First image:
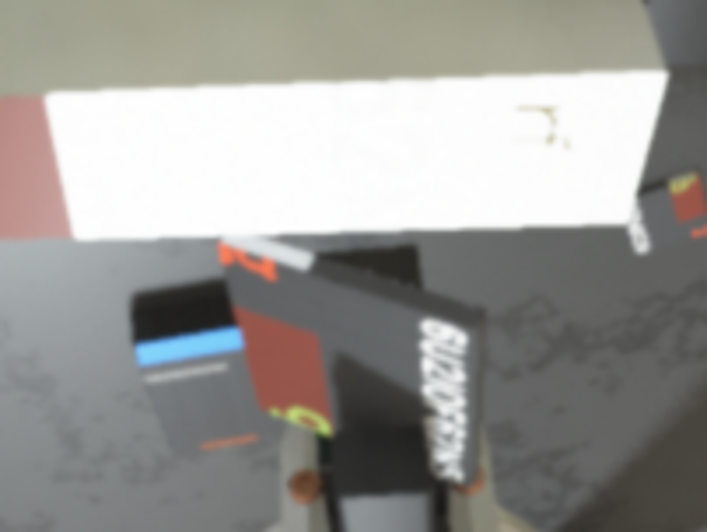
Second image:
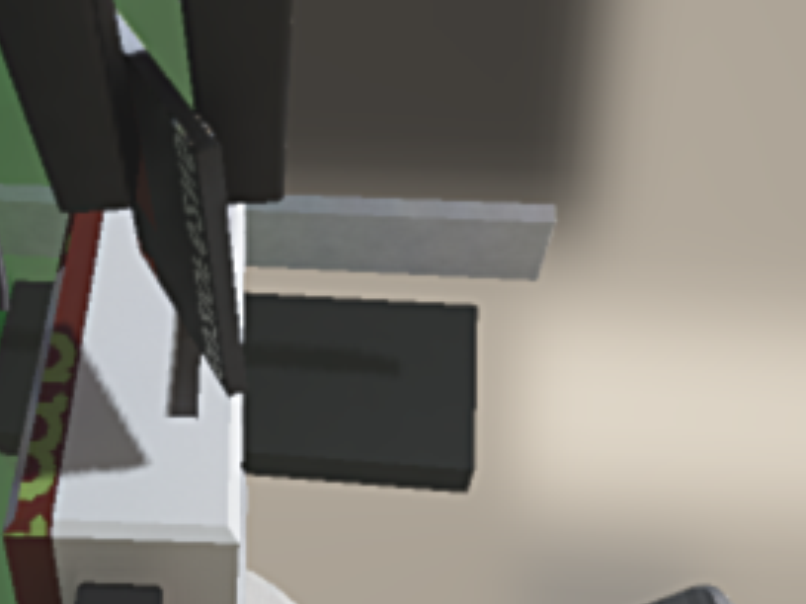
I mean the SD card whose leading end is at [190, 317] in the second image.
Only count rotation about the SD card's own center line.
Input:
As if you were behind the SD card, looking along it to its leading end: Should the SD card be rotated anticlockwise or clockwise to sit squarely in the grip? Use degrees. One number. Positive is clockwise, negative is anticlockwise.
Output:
26
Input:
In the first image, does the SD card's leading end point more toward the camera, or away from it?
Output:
toward
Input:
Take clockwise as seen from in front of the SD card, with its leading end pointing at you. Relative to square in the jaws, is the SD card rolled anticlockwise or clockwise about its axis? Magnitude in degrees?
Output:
clockwise, 26 deg
